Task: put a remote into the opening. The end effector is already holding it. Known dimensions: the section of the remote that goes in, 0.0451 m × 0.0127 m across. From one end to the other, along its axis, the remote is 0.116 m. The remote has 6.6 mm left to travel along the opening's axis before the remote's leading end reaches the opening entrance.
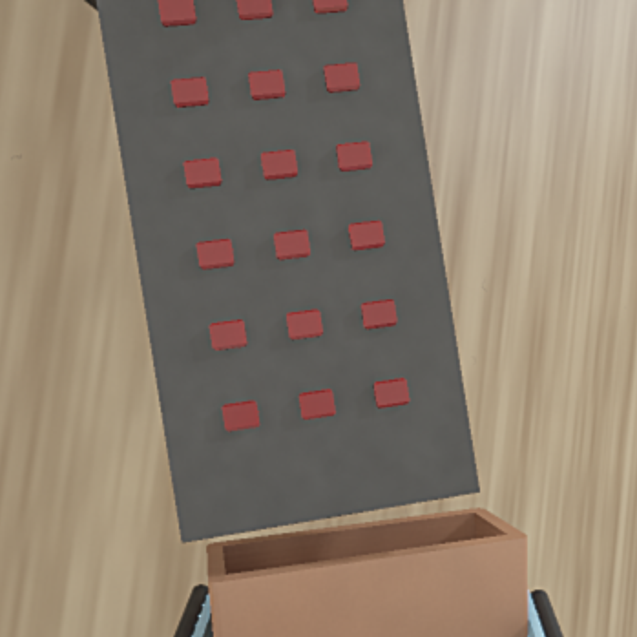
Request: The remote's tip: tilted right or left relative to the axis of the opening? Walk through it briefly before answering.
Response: Tip at [331, 512]
50 mm back along its center line: [282, 201]
If it were straight, that would be at [308, 182]
The difference has a component of 29.7 px left
At about 6.59 px/mm, that's 29.7 / 6.59 = 4.5 mm
Its back end leans asin(4.5 / 50) = 5° that way, so its tip points right
Final answer: Right

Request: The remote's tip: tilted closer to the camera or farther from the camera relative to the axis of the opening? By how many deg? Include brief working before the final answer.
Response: If it were straight, the remote would be seen about 74° from end-on
It's seen about 84° from end-on
Its back end leans 84 - 74 = 10° farther from the camera, so its tip points closer to the camera
Final answer: Closer, 10°

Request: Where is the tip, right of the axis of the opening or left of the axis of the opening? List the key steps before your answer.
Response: Tip at [331, 512], opening at [363, 540]
Gap along the axis ≈ 6.6 mm
Pushed straight in, it lands at [334, 552]
Its miss has a component of 29.3 px left
Scale that way ≈ 6.1 px/mm
Offset = 29.3 / 6.1 = 4.8 mm
Final answer: Left

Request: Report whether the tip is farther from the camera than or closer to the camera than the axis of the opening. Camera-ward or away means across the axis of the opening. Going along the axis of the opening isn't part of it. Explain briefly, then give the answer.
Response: Tip at [331, 512], opening at [363, 540]
Gap along the axis ≈ 6.6 mm
Pushed straight in, it lands at [334, 552]
Its miss has a component of 10.5 px closer to the camera
Scale that way ≈ 2.05 px/mm
Offset = 10.5 / 2.05 = 5.1 mm
Final answer: Closer

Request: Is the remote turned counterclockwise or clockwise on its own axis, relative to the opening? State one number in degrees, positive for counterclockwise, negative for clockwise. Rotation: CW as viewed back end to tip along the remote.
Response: -6

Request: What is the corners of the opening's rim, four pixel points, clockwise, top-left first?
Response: [222, 546], [474, 512], [508, 534], [225, 574]

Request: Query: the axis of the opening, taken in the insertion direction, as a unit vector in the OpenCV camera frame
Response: [0.06, 0.98, 0.17]

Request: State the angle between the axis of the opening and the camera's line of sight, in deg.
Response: 71°

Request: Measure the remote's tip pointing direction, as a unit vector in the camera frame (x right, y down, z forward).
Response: [0.16, 0.99, 0.00]

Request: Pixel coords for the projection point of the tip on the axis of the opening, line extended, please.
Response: [360, 502]
